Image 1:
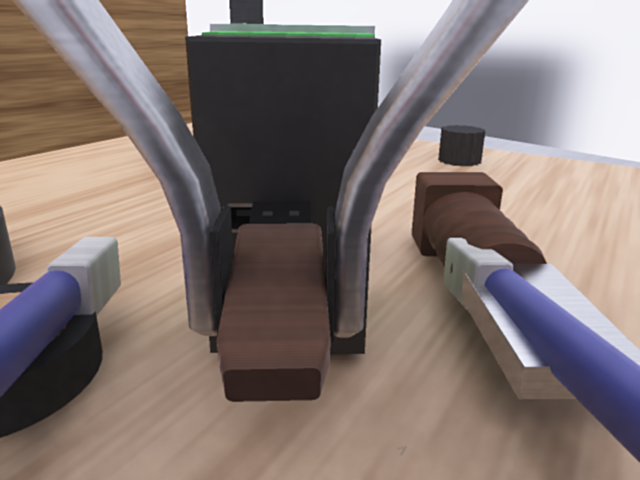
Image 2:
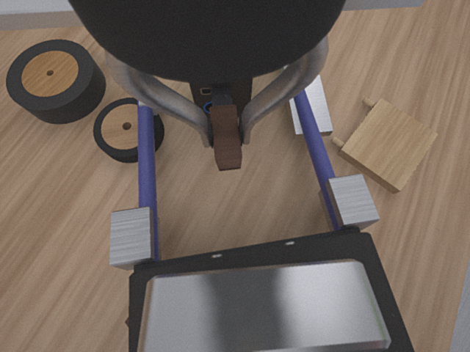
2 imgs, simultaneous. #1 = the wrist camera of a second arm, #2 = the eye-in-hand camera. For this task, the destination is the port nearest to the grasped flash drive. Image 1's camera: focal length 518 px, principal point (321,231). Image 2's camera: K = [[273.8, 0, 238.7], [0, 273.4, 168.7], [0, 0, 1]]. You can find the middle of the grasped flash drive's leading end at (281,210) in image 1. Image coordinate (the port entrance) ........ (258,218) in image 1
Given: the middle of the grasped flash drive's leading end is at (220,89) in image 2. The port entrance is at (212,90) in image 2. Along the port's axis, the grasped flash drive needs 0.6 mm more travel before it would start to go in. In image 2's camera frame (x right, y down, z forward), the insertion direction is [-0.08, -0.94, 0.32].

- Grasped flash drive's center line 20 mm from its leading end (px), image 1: (279,261)
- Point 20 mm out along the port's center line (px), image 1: (246,257)
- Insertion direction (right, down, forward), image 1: [0.00, -0.37, 0.93]
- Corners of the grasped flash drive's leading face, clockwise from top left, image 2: (210,88), (230,86), (230,89), (210,91)
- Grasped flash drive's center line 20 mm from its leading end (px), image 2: (224,120)
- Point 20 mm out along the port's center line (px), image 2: (214,120)
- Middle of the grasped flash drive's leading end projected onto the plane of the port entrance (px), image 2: (220,88)
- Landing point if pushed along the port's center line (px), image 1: (282,209)

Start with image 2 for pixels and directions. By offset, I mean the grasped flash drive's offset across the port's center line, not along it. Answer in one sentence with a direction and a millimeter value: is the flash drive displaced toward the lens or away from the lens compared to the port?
It is displaced 2 mm toward the lens.

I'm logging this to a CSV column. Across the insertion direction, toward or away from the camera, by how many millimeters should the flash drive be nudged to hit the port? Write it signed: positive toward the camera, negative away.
-2

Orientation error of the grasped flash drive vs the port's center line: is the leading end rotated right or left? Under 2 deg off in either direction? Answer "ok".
Left

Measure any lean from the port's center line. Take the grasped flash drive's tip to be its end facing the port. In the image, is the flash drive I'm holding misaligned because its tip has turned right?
No

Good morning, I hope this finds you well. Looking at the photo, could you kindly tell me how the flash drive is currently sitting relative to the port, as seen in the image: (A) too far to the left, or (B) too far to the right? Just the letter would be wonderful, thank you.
B

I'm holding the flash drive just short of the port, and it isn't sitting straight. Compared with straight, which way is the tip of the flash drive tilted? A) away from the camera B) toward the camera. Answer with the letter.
B

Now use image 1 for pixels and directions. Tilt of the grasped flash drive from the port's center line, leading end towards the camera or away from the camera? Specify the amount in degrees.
7 deg towards

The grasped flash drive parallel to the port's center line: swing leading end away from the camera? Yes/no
Yes
